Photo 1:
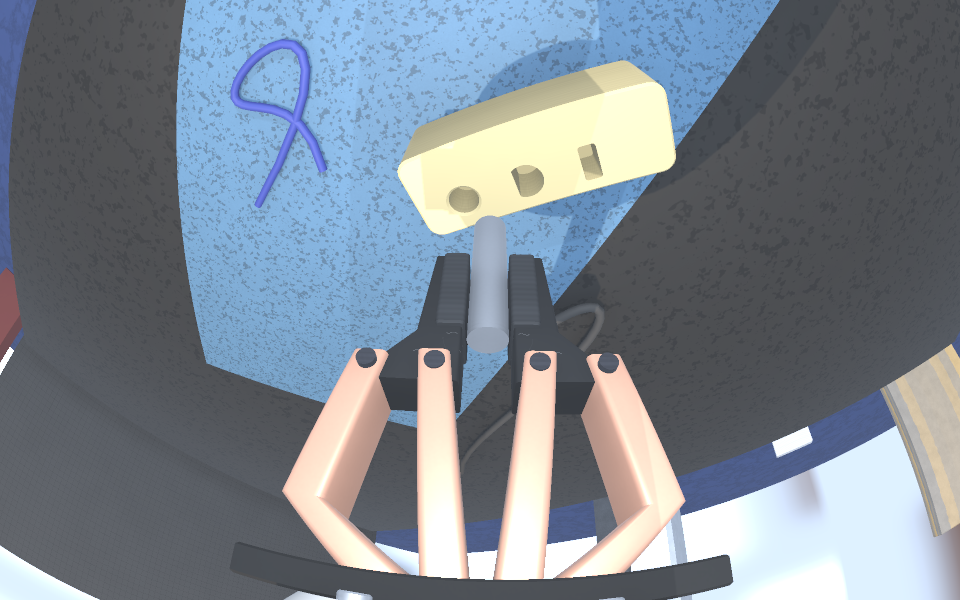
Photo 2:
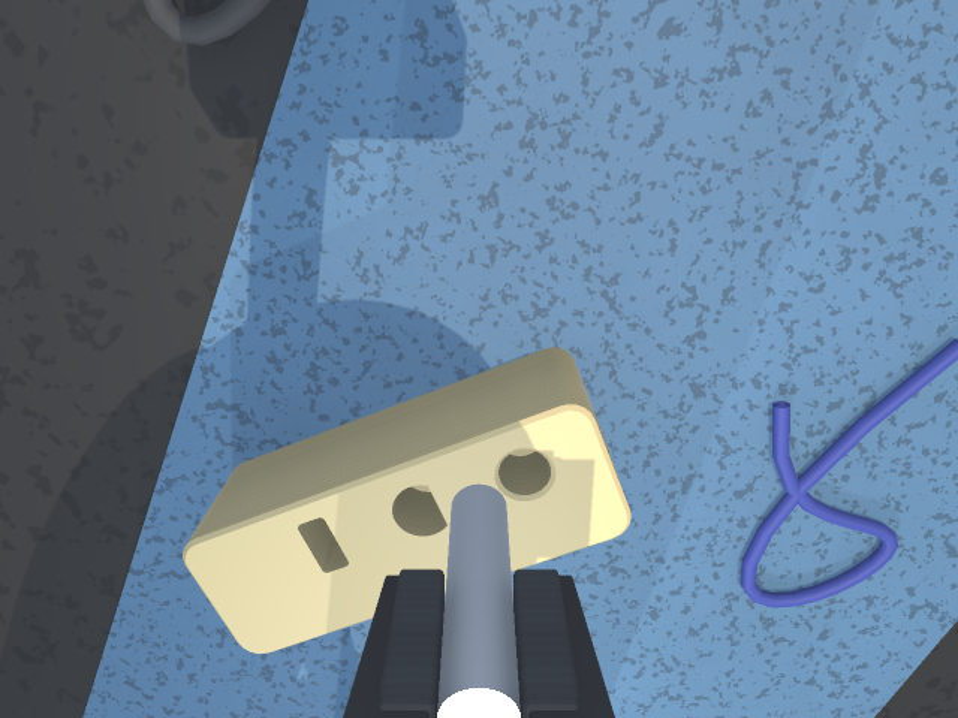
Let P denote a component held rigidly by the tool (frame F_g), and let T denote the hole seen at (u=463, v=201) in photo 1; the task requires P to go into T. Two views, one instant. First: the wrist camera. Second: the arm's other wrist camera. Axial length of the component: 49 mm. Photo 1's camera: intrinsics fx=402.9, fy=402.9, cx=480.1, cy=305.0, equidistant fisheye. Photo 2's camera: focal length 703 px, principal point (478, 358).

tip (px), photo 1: (490, 228)
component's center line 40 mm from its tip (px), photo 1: (488, 314)
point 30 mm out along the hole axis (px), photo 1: (457, 250)
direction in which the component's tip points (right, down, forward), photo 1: [0.03, -0.72, 0.69]
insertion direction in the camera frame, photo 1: [0.03, -0.72, 0.69]
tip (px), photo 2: (478, 508)
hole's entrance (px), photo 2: (525, 474)
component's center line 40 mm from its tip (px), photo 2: (478, 665)
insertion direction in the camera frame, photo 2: [0.00, -0.36, 0.93]
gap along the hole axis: 15 mm
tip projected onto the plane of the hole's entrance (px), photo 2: (478, 468)
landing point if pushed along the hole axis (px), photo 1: (490, 205)
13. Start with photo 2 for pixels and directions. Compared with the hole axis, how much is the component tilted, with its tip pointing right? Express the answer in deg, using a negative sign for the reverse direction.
0
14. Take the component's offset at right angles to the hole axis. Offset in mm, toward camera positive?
2 mm
